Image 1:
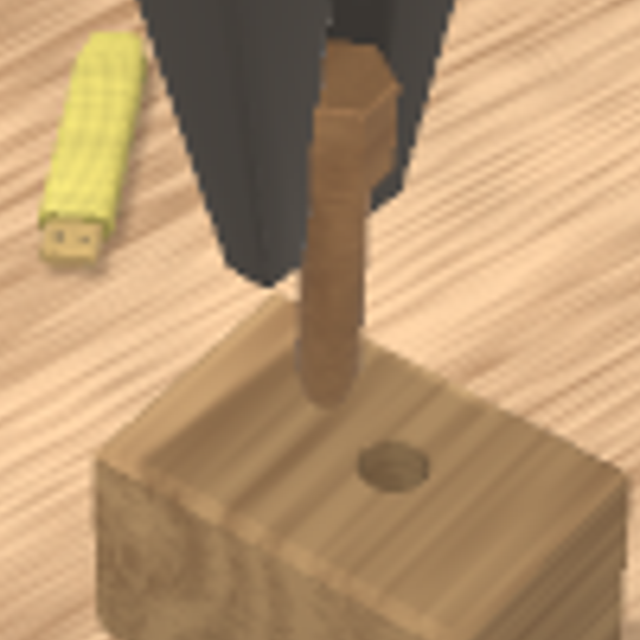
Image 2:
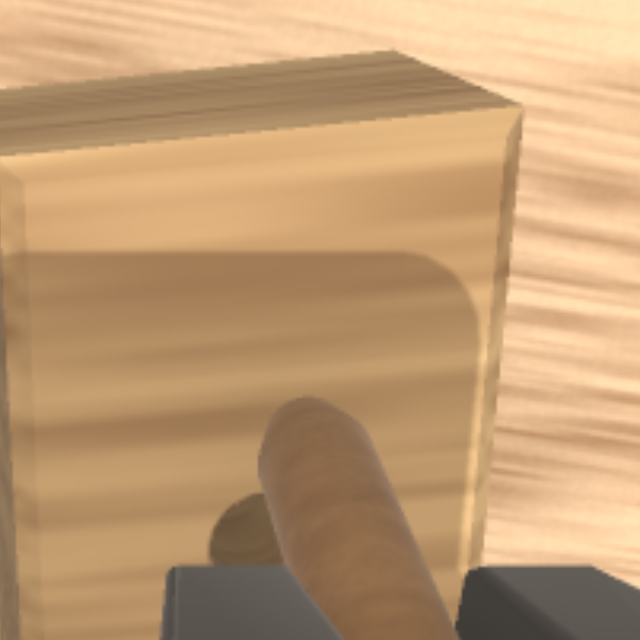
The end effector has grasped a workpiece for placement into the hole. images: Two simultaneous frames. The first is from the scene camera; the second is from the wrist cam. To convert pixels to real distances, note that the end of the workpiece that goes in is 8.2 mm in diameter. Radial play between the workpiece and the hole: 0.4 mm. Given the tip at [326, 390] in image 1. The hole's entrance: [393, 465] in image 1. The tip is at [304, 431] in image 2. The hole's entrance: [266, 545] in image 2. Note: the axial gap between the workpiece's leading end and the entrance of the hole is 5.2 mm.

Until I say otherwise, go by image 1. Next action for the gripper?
Swing the workpiece's tail end 7.1° away from the viewer, pivoting on its tip. Move the workpiece 0.84 cm to the right and 0.78 cm toward the viewer. Then guide it straight in.

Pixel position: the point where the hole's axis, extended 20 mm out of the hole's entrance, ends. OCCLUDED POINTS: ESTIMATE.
[396, 347]

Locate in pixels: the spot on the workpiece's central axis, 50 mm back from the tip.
[340, 120]

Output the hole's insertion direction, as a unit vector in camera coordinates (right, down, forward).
[0.02, 0.77, 0.64]

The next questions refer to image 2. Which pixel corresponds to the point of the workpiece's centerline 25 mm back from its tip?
[369, 608]

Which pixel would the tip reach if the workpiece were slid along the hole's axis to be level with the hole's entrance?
[287, 409]

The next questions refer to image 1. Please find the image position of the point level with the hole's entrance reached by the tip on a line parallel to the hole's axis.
[326, 420]
